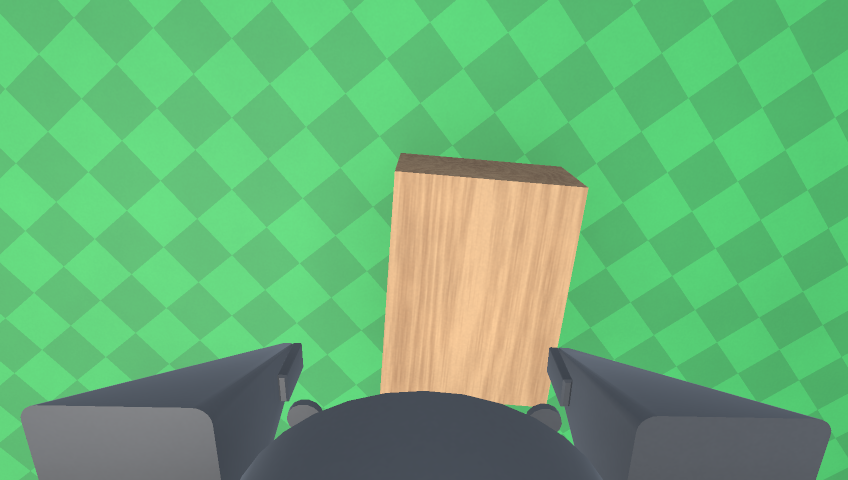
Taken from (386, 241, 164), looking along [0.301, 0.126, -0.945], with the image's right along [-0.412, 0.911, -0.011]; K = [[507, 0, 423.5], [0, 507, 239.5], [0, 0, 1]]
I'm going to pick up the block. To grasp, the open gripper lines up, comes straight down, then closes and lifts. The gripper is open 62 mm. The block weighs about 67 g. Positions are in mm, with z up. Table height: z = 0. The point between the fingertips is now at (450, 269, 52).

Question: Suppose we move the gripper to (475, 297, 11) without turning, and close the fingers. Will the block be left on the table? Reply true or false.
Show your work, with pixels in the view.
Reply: Open fingertips: (380, 376) and (556, 379)
Their height above the table: 11 mm
Way in: clear.
The fingers overlap it by 19 mm from their tips.
Width at the pads: 49 mm
Once gripped, the pads press on it about 30° from head-on.
Weight: about 67 g
Center of mass: (472, 278), 40 mm horizontally from the middle of where it's gripped
The pads can hold that.
Answer: false

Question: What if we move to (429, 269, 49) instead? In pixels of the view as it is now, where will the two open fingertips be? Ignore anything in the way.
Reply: (334, 281) and (585, 285)
